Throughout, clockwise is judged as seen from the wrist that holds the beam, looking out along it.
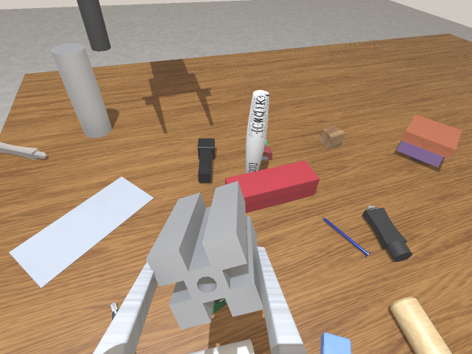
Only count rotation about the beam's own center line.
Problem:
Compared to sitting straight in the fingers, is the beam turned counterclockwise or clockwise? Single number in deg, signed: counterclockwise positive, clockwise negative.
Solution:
21
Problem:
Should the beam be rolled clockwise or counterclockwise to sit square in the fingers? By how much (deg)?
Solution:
clockwise, 21°
